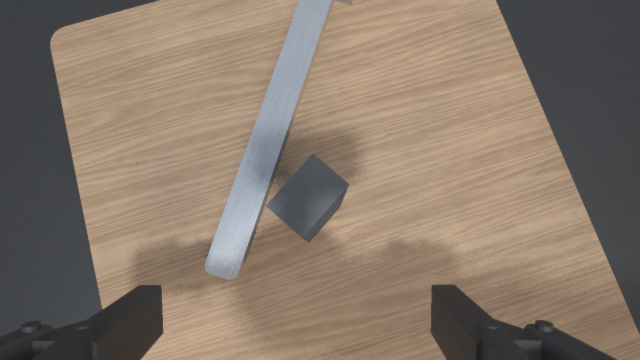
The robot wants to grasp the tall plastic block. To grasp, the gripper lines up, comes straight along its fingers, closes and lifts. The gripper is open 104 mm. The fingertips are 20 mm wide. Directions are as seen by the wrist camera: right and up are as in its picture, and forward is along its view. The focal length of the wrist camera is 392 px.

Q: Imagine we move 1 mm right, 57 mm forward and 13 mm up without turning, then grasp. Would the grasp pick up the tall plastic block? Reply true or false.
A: false
